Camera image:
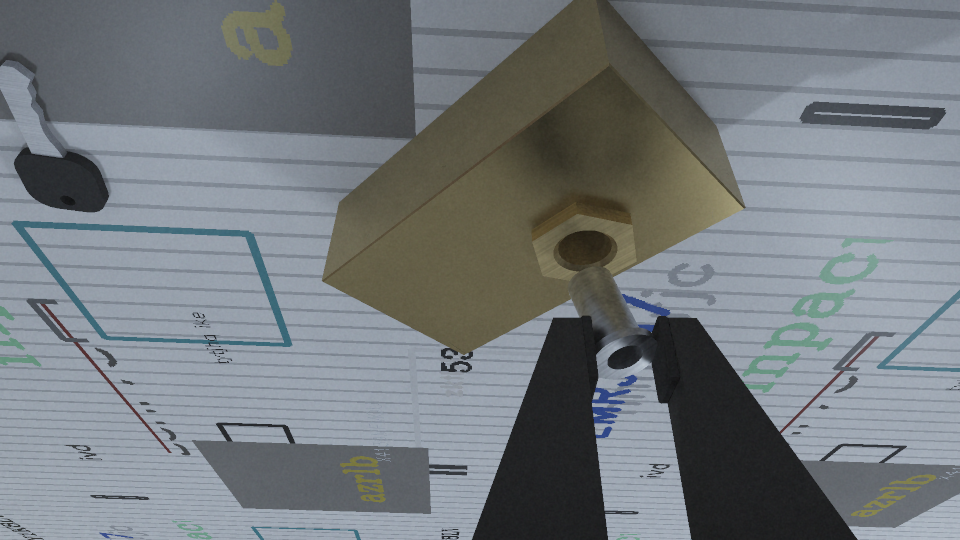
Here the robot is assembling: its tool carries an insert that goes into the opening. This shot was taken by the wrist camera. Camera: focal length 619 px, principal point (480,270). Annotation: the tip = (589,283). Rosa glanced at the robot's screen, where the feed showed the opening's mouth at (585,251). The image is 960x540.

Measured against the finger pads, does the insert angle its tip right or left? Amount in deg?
12.8° left
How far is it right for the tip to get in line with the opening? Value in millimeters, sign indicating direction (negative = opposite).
0
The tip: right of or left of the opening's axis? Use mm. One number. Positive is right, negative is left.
0
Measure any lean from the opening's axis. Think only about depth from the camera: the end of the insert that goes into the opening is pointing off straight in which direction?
Away from the camera
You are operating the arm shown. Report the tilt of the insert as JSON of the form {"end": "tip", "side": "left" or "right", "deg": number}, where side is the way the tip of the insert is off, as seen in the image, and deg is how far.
{"end": "tip", "side": "left", "deg": 13.8}
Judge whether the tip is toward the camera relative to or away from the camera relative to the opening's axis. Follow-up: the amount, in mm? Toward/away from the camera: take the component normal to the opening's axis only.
5 mm away
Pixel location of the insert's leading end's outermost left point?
(567,289)
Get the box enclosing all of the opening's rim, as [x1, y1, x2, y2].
[558, 233, 612, 268]
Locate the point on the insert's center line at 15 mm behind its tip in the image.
(611,329)
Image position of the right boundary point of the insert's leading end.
(611,276)
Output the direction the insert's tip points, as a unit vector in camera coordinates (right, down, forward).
[-0.21, -0.68, 0.70]
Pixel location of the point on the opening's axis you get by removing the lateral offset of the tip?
(587,270)
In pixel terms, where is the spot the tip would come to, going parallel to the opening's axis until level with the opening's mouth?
(587,264)
